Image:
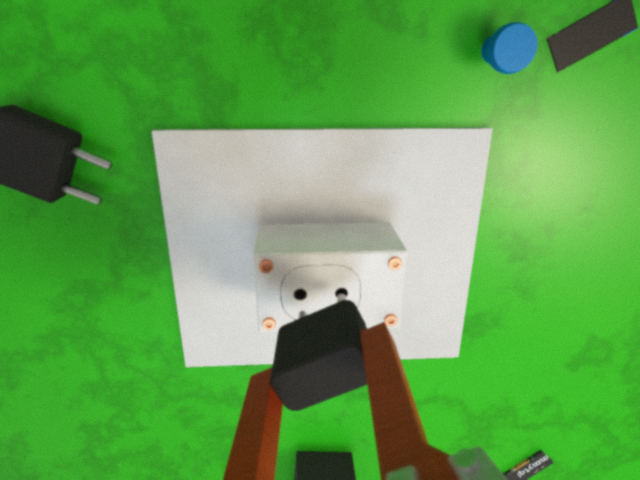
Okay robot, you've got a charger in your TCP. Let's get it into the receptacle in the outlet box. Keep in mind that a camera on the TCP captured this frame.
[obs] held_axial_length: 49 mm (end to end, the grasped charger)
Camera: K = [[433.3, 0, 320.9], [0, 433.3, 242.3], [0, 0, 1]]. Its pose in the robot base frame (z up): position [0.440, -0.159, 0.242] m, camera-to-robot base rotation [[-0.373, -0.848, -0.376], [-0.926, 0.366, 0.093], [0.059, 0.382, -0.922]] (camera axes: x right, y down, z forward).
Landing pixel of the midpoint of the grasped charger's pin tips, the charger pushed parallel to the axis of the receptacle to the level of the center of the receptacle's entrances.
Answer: (320, 297)
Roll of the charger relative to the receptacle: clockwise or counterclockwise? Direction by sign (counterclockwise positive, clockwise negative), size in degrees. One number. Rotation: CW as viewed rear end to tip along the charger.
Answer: 26
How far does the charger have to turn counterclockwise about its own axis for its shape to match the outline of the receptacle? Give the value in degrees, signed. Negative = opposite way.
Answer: -26
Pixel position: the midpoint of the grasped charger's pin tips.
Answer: (322, 306)
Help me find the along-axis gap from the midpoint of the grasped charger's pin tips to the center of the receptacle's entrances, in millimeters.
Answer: 8.1
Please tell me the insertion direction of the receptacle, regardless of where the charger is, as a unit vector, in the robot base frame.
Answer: [0.00, 0.00, -1.00]
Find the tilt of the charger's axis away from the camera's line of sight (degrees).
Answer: 31
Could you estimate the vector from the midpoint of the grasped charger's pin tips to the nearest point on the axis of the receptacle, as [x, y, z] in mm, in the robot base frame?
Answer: [1.4, -0.6, 0.0]
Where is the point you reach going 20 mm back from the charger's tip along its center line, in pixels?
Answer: (322, 331)
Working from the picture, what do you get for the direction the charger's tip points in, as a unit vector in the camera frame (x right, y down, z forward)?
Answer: [0.00, -0.38, 0.92]
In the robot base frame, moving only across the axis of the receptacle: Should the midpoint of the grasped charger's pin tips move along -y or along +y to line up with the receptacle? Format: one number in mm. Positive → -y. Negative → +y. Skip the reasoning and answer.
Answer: 0.6
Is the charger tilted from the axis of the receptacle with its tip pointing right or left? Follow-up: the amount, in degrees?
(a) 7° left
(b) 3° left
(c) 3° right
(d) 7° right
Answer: c
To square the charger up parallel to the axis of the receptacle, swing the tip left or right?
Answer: Left
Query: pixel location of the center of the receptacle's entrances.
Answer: (320, 294)
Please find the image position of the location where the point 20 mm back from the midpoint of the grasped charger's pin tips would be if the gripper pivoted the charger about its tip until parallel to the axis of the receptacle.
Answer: (325, 331)
